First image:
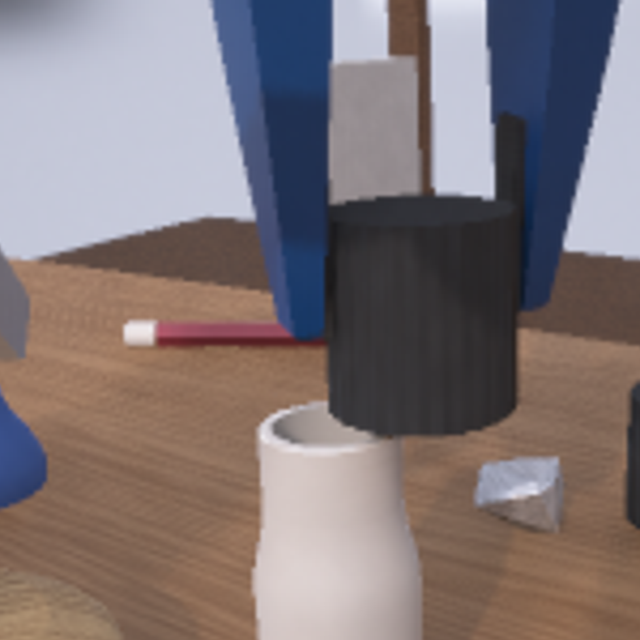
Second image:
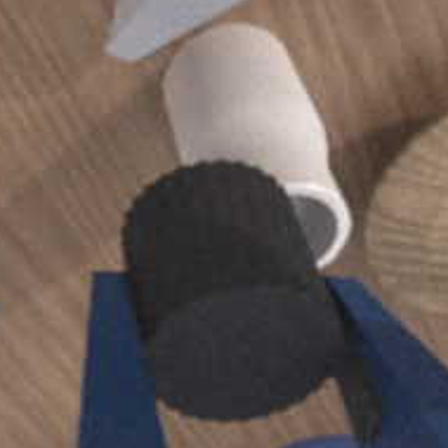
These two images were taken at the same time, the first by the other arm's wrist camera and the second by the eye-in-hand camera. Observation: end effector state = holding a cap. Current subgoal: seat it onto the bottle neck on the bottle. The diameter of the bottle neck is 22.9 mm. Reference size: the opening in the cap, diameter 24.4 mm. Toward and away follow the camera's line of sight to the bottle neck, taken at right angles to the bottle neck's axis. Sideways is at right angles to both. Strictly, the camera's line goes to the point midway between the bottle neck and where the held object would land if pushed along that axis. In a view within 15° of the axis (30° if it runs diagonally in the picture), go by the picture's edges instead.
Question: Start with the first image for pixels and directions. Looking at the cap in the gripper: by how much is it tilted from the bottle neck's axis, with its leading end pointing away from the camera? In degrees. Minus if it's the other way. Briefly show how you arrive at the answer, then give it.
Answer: If it were straight, the cap would be seen about 71° from end-on
It's seen about 71° from end-on
Its tail end leans 71 - 71 = 0°
=> 0
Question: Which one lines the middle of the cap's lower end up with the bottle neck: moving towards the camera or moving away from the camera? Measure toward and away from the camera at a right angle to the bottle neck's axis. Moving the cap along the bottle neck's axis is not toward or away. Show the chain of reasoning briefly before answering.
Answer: The first image: leading end at (423, 404), bottle neck at (329, 424)
The second image: leading end at (205, 230), bottle neck at (284, 236)
Let g be the gap along the axis, d the offset away from the first image's camera, and s the offset to the right in the first image
s ≈ 14.9 mm
In the first image it looks 2.5 mm out along the axis: 0.94 g + 0.34 d - 0.02 s = 2.5
In the second image it looks -12.1 mm across the axis (right is positive): -0.75 d - 0.66 s = -12.1
Solving: g = 1.9 mm, d = 3.0 mm
=> towards
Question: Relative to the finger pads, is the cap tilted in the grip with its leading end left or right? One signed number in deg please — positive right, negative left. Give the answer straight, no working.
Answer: 0
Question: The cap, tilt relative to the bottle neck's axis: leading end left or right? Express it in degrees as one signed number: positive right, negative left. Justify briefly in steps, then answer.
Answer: Leading end at (423, 404)
30 mm back along its center line: (418, 218)
If it were straight, that would be at (418, 218)
The difference has a component of 0.0 px right
At about 6.55 px/mm, that's 0.0 / 6.55 = 0.0 mm
Its tail end leans asin(0.0 / 30) = 0° that way
=> 0
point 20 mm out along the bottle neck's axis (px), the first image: (323, 301)
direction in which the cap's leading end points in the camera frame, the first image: [0.03, 0.95, 0.31]
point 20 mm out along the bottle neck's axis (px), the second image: (313, 312)
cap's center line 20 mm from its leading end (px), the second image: (227, 307)
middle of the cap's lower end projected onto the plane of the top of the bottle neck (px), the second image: (204, 224)
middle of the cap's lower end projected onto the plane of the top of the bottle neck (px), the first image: (423, 415)
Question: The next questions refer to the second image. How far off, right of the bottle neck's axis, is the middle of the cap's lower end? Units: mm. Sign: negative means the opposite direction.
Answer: -12.6
